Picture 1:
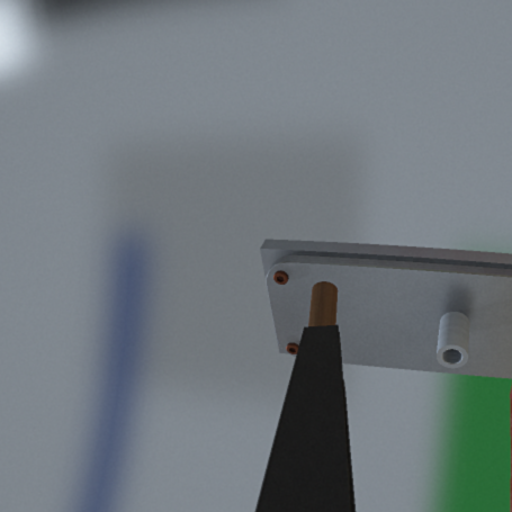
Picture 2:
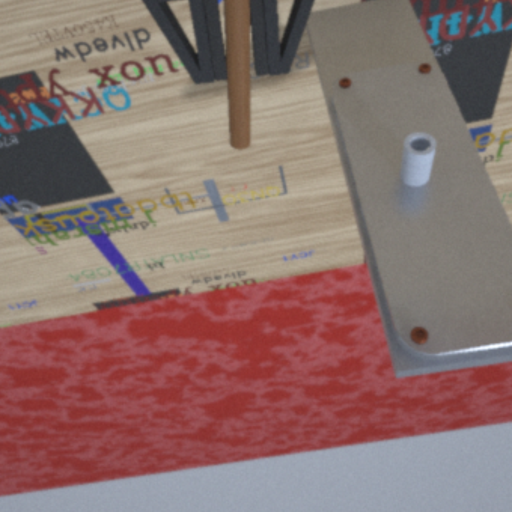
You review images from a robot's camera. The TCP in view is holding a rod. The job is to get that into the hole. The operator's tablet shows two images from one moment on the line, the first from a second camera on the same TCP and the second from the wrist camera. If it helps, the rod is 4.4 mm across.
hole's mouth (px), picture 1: (452, 356)
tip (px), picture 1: (324, 290)
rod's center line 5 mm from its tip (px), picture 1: (323, 312)
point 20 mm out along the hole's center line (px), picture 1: (447, 412)
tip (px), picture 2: (240, 142)
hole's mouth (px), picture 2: (420, 143)
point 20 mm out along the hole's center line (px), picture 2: (429, 90)
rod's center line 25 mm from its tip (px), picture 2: (237, 27)
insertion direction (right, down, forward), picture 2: [0.14, 0.54, 0.83]
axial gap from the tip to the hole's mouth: 36.8 mm
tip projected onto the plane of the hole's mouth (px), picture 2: (263, 237)
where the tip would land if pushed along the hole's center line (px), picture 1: (362, 192)
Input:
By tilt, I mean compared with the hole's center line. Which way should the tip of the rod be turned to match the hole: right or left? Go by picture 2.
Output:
Right
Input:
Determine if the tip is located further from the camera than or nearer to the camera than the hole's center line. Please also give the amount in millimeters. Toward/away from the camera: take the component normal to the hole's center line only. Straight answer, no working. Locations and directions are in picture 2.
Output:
nearer, 31.2 mm
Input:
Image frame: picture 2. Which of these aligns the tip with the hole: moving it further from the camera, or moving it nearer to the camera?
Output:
further
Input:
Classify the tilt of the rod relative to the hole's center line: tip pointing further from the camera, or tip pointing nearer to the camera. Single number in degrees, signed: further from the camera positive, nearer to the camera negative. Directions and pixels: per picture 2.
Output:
-11
